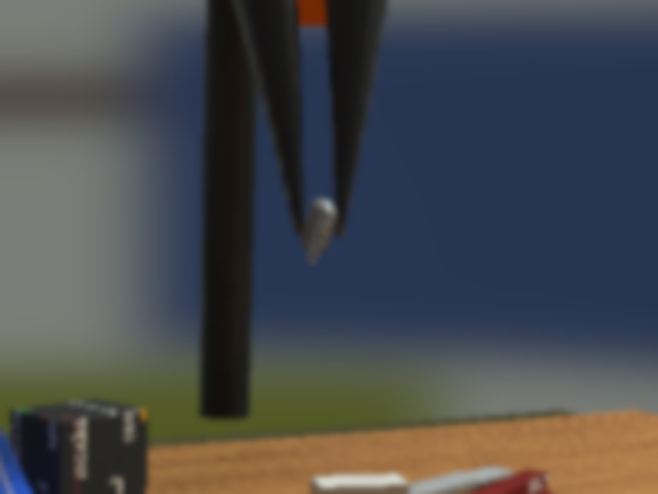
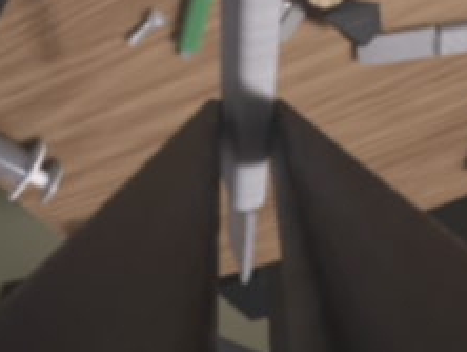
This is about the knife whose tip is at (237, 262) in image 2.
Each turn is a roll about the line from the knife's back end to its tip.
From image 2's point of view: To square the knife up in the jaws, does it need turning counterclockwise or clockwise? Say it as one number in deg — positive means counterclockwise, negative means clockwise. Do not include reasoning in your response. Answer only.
-16

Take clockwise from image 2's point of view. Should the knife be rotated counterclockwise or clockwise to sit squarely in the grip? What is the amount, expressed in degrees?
clockwise, 16°

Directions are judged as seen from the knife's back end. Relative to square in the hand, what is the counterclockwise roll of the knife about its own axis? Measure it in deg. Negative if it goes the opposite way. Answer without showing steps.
16

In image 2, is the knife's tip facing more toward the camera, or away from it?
away
